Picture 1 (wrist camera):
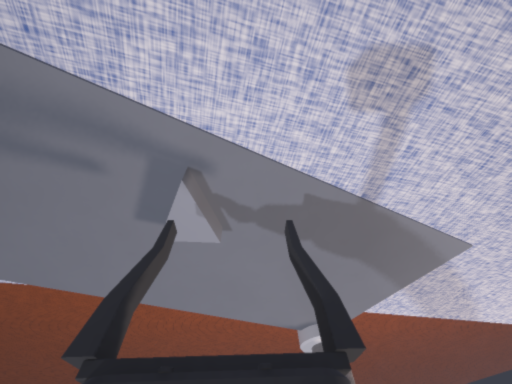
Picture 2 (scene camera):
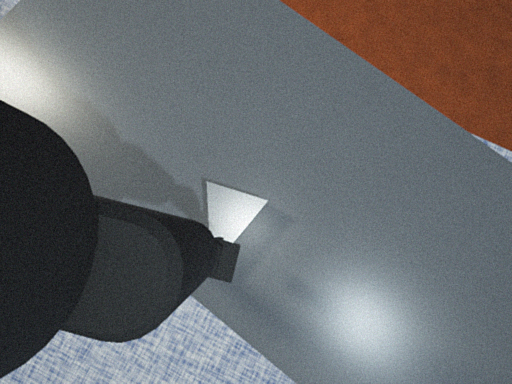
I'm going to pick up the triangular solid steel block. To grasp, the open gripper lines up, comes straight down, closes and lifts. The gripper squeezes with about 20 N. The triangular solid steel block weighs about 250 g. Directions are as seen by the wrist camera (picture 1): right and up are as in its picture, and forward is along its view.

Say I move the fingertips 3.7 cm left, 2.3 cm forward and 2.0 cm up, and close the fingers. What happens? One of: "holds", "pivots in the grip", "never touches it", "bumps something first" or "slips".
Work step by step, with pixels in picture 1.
Open fingertips: (138, 196) and (233, 196)
Their height above the table: 1.0 cm
Way in: clear.
The fingers overlap it by 0.8 cm from their tips.
Width at the pads: 2.0 cm
Once gripped, the pads press on it about 20° from head-on.
Weight: about 250 g
Center of mass: (190, 216), 2.2 cm horizontally from the middle of where it's gripped
The pads can hold that.
Answer: holds

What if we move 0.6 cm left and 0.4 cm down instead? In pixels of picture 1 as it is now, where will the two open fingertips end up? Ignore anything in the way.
(166, 231) and (276, 231)

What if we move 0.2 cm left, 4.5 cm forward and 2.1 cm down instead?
(192, 242) and (275, 241)

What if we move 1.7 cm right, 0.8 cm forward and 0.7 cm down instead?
(203, 235) and (307, 234)

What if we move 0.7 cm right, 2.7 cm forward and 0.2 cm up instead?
(198, 218) and (289, 218)

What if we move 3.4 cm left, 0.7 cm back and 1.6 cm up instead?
(116, 203) and (233, 203)

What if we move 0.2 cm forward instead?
(177, 225) and (284, 225)

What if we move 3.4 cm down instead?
(175, 278) and (285, 276)
